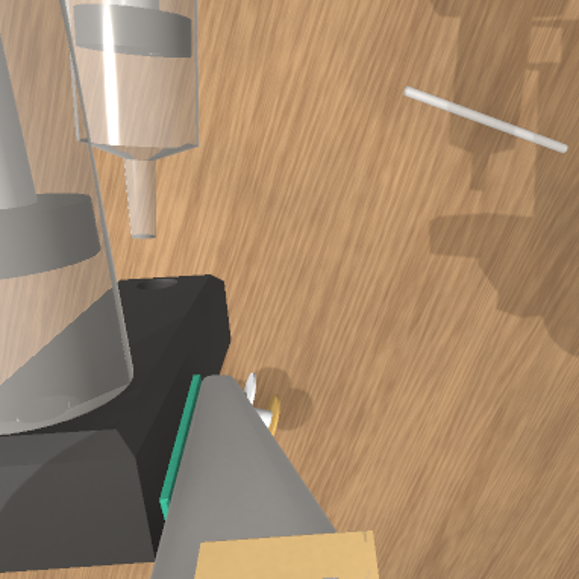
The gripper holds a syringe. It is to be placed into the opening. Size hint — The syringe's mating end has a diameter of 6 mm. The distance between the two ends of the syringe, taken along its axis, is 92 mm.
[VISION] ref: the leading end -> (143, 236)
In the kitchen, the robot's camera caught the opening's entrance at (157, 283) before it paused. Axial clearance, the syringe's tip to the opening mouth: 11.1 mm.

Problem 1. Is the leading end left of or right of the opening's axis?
Left
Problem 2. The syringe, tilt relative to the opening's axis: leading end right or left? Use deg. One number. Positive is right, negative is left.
-6.5
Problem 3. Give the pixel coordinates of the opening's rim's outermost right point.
(177, 281)
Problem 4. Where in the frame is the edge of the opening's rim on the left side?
(136, 286)
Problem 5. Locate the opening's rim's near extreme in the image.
(157, 288)
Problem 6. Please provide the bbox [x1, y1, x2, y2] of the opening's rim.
[136, 278, 177, 289]
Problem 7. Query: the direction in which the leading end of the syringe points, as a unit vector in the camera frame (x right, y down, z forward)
[-0.07, 0.94, 0.34]
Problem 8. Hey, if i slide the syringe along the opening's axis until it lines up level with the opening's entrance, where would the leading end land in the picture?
(152, 289)
